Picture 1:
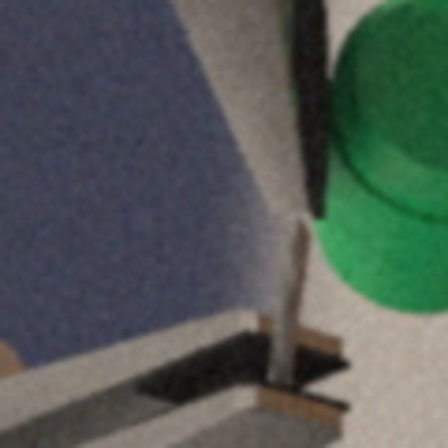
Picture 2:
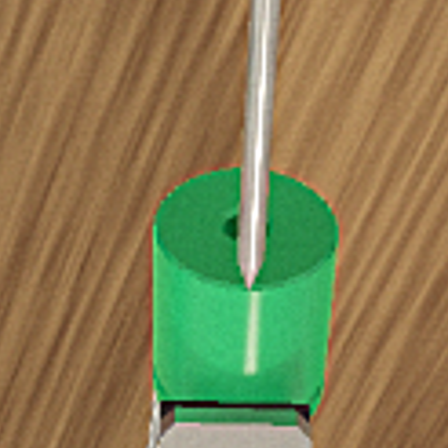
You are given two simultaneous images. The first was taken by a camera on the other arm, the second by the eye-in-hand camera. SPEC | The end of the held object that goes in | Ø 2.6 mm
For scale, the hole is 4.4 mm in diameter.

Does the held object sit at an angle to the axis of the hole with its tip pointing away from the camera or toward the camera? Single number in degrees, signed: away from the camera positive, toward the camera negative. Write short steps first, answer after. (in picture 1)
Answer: Tip at (299, 217)
30 mm back along its center line: (285, 335)
If it were straight, that would be at (285, 335)
The difference has a component of 0.0 px toward the camera
At about 8.72 px/mm, that's 0.0 / 8.72 = 0.0 mm
Its tail end leans asin(0.0 / 30) = 0° that way
Answer: 0
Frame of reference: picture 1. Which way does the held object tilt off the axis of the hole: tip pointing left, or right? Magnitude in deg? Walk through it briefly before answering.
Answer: Tip at (299, 217)
30 mm back along its center line: (285, 335)
If it were straight, that would be at (285, 335)
The difference has a component of 0.0 px left
At about 9.34 px/mm, that's 0.0 / 9.34 = 0.0 mm
Its tail end leans asin(0.0 / 30) = 0° that way
Answer: 0°
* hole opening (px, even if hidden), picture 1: (418, 218)
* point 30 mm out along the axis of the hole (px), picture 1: (384, 336)
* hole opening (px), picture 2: (246, 223)
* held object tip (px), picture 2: (248, 287)
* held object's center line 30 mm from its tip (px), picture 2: (264, 21)
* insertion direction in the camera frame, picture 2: [-0.03, 0.83, 0.55]
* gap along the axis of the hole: 1.1 mm
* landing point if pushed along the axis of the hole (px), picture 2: (248, 296)
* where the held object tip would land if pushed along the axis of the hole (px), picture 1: (299, 212)
